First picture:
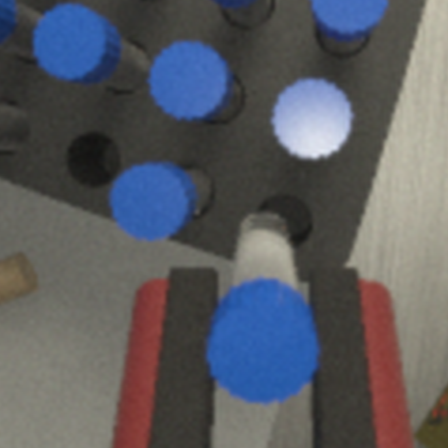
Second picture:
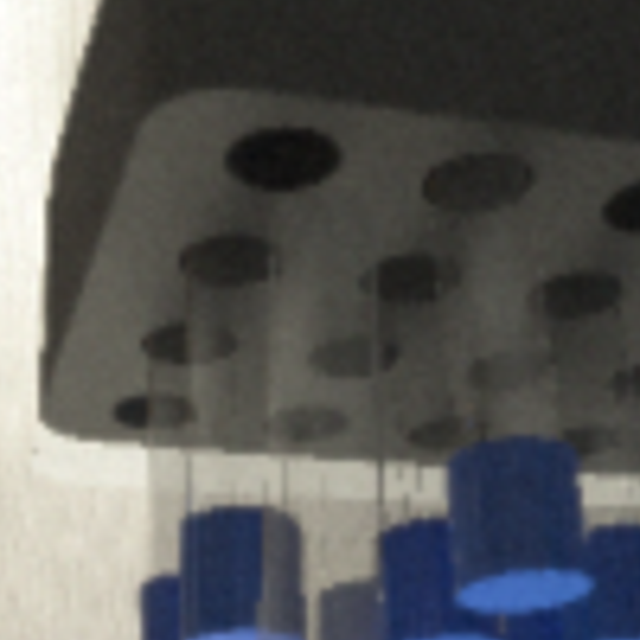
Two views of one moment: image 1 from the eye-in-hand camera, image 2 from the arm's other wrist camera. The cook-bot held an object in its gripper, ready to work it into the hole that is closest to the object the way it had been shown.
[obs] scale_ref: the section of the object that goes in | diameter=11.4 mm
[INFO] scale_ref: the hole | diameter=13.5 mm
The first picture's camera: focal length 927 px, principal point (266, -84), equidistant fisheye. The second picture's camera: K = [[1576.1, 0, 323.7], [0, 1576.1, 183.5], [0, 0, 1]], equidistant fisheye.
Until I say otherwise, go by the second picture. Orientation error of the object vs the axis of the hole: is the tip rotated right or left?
Right
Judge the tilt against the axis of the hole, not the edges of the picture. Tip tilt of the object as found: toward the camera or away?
As found, the tip is tilted 5° away from the camera.
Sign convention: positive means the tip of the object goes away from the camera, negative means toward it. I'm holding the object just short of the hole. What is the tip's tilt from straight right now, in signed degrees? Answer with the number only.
5
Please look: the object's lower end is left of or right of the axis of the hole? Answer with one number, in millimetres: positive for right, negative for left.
4.1
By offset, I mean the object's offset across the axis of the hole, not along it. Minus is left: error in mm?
4.1 mm
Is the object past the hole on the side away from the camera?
No
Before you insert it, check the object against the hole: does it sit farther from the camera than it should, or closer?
Closer
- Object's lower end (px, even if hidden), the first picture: (263, 236)
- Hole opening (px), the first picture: (283, 222)
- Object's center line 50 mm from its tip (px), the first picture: (263, 286)
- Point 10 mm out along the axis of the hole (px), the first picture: (282, 225)
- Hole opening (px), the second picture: (283, 159)
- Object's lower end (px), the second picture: (324, 218)
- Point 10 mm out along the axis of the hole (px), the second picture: (286, 236)
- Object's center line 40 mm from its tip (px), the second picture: (322, 560)
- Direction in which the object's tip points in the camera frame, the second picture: [0.00, -0.80, 0.60]
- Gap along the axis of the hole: 9.4 mm
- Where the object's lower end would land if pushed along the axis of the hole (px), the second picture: (319, 146)
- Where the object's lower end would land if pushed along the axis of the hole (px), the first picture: (266, 232)
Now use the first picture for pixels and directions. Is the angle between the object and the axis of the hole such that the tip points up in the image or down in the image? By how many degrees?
Up, 5°
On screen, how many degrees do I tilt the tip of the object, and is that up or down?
5°, down
